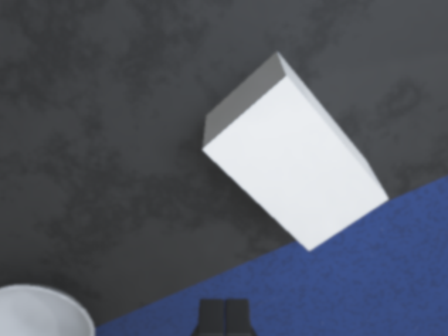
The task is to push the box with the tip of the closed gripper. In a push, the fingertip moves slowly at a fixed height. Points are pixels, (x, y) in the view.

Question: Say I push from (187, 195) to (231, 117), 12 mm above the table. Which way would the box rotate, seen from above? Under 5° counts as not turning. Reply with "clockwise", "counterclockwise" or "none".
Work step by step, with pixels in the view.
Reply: In the view, it goes mostly up.
The center of mass is at (293, 155). Projected to the push's height, it's at (291, 147).
The push's line passes left of the center of mass.
Pushing up, left of the center of mass, turns it clockwise.
Answer: clockwise
